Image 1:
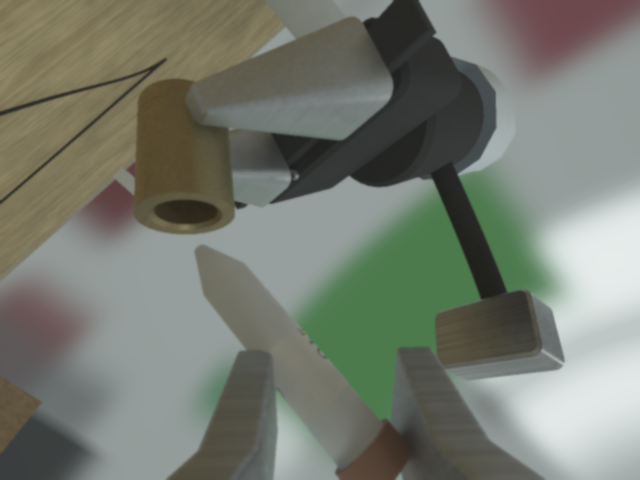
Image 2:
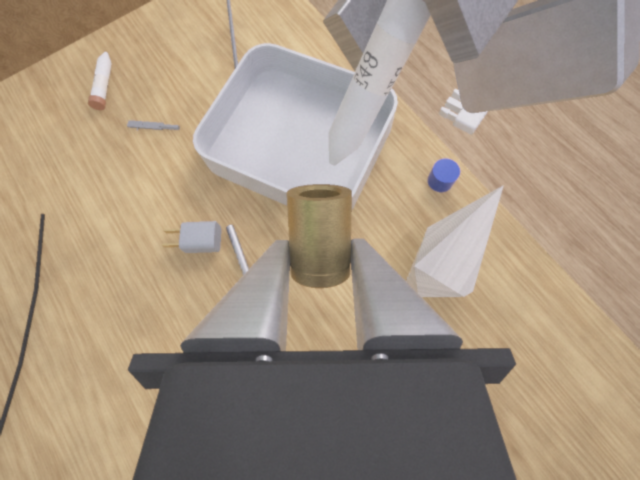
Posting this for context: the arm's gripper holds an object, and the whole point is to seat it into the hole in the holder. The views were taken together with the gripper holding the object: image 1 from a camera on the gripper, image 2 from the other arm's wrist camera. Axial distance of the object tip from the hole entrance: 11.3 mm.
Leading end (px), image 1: [199, 248]
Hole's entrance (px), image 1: [186, 215]
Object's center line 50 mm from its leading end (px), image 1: [334, 413]
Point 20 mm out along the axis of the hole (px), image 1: [188, 287]
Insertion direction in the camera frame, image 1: [-0.15, -0.92, 0.35]
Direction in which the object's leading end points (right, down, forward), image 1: [-0.67, -0.68, 0.29]
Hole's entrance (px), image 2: [319, 191]
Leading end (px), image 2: [332, 162]
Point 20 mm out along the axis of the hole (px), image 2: [318, 138]
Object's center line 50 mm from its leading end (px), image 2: [401, 23]
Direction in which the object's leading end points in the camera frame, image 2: [-0.36, 0.62, 0.70]
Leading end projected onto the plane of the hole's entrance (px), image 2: [332, 192]
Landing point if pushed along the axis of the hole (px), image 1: [198, 208]

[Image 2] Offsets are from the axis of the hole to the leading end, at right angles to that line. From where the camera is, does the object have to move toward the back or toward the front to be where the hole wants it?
back

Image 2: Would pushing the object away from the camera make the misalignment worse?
No

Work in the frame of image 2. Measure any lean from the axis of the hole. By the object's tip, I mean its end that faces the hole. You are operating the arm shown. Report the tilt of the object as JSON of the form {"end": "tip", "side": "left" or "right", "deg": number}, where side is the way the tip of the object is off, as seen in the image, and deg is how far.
{"end": "tip", "side": "left", "deg": 22}

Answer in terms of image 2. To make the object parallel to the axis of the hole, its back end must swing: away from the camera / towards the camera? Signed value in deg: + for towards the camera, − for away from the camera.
-26

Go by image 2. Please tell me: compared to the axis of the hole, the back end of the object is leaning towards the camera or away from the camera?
Towards
